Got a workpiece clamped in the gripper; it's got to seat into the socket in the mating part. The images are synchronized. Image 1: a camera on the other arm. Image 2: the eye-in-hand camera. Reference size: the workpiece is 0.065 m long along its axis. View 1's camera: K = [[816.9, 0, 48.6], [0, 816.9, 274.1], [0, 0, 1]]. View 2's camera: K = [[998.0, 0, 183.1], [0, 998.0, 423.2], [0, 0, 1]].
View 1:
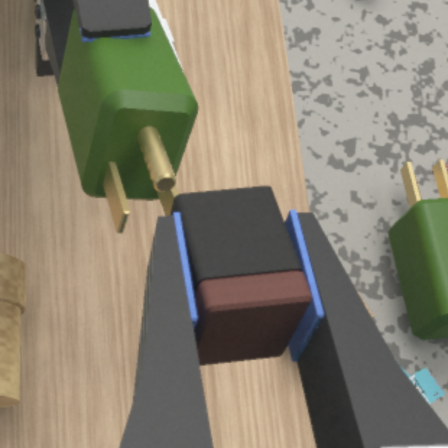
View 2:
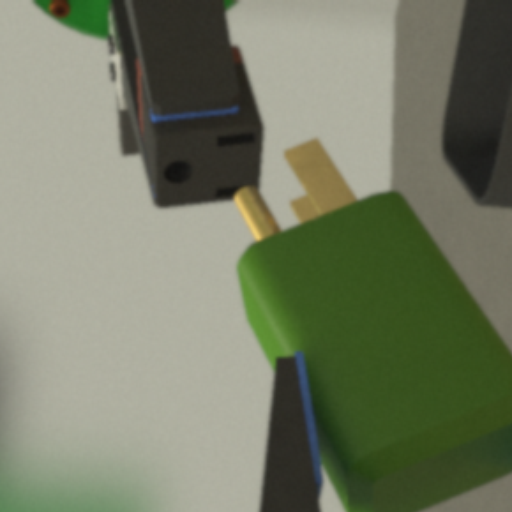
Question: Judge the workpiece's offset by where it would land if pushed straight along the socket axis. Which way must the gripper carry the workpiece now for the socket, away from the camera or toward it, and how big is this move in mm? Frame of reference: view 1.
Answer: Toward the camera, 7 mm.
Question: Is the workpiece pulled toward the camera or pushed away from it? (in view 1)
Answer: pushed
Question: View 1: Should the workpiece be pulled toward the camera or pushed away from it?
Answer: pulled
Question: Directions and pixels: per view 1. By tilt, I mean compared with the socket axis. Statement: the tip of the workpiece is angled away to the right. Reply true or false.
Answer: true
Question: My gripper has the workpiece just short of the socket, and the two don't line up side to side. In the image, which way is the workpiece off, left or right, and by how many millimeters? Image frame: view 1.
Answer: Left, 10 mm
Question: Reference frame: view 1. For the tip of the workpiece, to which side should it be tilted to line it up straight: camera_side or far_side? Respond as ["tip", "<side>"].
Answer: ["tip", "far_side"]
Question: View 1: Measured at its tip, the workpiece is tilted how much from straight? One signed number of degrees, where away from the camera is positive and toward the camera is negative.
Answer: -11°
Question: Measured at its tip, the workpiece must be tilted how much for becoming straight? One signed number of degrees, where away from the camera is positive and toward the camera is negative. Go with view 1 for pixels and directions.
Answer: +11°
